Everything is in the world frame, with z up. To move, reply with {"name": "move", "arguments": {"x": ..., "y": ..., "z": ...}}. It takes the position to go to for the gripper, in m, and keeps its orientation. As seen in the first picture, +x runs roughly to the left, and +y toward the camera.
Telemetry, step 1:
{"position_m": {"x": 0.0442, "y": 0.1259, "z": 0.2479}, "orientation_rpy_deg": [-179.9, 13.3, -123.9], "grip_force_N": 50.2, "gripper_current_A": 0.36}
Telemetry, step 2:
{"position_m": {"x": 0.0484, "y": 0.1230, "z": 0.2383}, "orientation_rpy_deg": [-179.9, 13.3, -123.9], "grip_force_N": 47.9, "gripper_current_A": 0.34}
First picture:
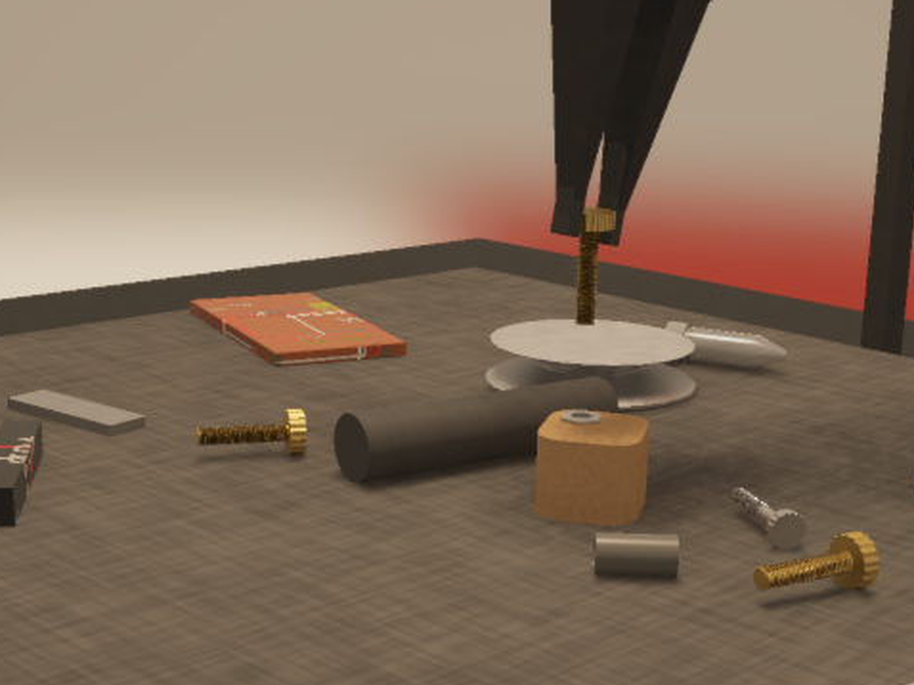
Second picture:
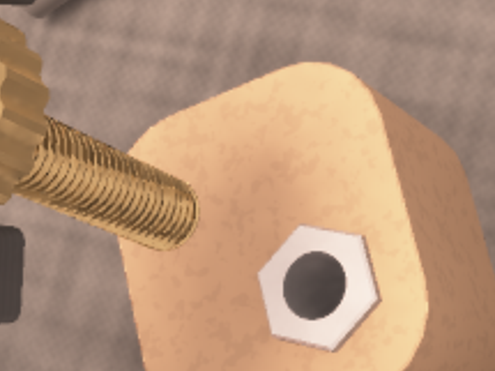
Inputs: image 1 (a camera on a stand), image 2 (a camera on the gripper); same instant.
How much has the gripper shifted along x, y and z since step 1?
{"x": 0.0042, "y": -0.0029, "z": -0.0096}

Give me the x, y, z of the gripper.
{"x": 0.0484, "y": 0.1230, "z": 0.2383}

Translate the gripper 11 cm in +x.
{"name": "move", "arguments": {"x": 0.1584, "y": 0.1230, "z": 0.2383}}
